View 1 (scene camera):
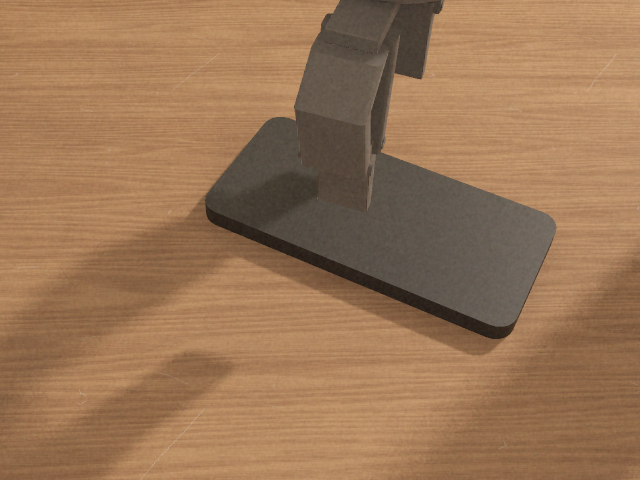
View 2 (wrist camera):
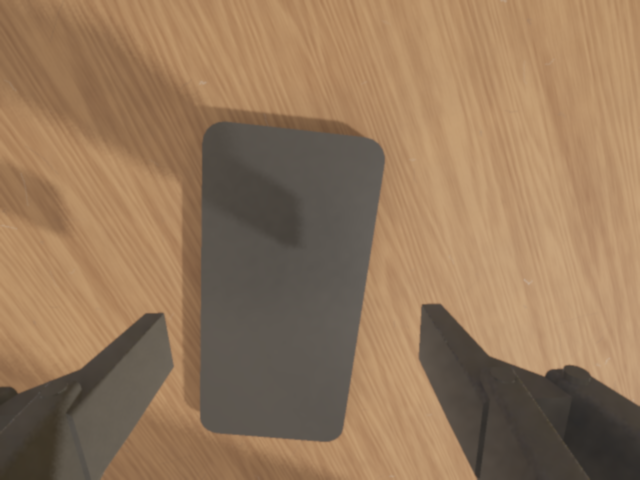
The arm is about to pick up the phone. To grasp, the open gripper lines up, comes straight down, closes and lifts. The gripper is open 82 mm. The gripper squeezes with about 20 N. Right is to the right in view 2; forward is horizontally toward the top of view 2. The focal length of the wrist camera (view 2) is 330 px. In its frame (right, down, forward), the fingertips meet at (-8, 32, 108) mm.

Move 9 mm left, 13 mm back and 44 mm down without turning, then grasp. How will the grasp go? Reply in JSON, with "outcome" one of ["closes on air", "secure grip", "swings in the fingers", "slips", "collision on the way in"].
{"outcome": "secure grip"}

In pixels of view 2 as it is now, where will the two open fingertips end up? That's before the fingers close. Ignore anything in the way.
(194, 310) and (370, 304)

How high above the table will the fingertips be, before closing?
5 mm

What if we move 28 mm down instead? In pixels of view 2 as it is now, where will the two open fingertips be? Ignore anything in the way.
(198, 301) and (399, 295)
